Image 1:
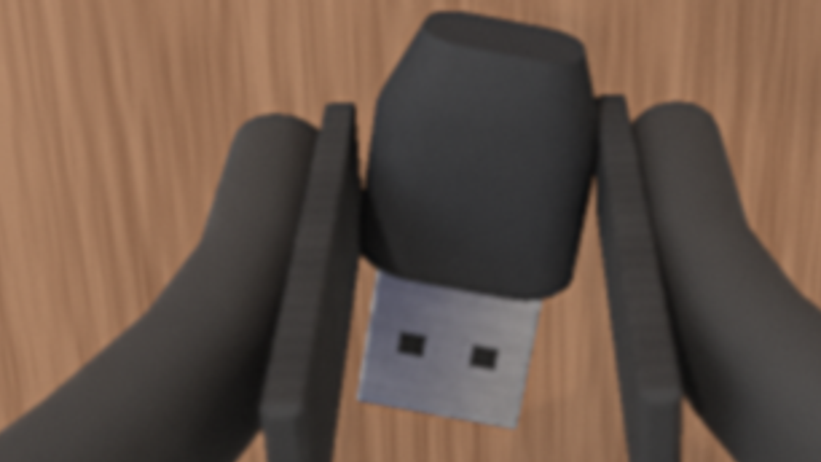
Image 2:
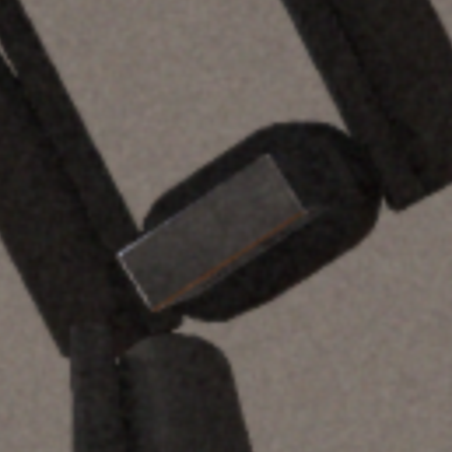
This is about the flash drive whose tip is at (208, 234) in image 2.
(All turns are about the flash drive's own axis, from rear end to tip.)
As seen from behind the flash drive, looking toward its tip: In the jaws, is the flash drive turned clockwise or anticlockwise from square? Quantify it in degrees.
clockwise, 5°
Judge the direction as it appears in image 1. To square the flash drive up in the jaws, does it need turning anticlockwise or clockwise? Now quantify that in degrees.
anticlockwise, 5°
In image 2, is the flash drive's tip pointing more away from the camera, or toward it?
toward
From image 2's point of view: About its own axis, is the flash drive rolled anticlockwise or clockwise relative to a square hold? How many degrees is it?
anticlockwise, 5°
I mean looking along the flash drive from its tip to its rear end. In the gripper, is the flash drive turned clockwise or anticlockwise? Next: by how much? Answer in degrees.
anticlockwise, 5°
